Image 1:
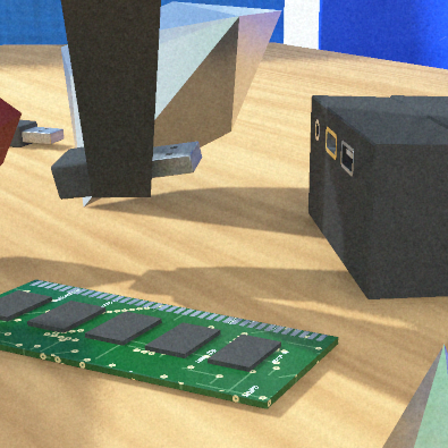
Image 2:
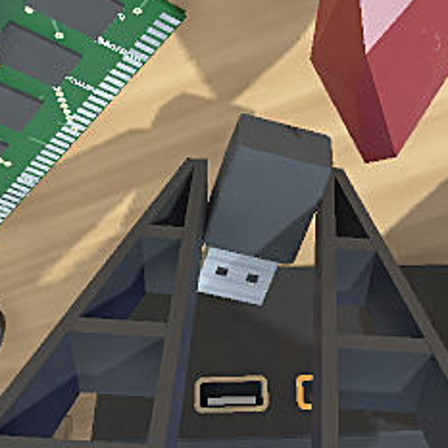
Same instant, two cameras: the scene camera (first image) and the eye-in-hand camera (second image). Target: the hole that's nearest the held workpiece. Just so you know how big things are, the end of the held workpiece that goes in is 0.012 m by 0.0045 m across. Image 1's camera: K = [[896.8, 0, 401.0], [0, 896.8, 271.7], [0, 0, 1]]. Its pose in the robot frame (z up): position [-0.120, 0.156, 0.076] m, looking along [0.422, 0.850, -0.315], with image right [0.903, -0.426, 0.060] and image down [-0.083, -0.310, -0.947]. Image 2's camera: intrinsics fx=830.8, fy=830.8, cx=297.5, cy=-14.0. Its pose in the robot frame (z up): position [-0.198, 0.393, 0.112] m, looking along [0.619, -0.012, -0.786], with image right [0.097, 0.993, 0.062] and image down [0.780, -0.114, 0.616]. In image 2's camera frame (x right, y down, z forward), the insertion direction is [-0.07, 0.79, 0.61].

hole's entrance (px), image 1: (347, 157)
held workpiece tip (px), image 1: (196, 156)
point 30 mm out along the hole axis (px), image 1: (229, 157)
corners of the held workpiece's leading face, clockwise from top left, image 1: (198, 140), (202, 157), (194, 173), (189, 155)
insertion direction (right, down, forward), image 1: [0.96, -0.03, 0.28]
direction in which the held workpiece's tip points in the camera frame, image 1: [0.99, -0.12, -0.03]
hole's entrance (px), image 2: (231, 394)
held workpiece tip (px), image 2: (228, 288)
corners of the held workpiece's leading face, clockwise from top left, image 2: (196, 271), (262, 286), (261, 306), (193, 291)
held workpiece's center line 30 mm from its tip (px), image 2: (280, 153)
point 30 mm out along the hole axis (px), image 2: (234, 312)
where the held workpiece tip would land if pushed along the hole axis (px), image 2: (225, 396)
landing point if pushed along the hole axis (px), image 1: (348, 157)
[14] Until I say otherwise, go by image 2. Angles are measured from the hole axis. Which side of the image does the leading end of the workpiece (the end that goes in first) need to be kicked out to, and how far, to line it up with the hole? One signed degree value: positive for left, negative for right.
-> -14.5°
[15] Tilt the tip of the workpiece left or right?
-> Right
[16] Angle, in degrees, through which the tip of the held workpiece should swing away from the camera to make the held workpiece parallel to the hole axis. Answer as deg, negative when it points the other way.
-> 11.5
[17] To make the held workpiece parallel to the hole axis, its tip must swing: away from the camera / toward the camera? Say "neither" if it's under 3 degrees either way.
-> away
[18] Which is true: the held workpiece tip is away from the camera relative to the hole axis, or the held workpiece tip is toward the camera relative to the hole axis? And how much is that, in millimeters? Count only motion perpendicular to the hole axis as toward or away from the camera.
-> toward, 0.4 mm
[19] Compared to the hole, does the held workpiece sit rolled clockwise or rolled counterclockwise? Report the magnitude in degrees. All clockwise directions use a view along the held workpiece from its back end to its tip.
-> clockwise, 5.1 degrees
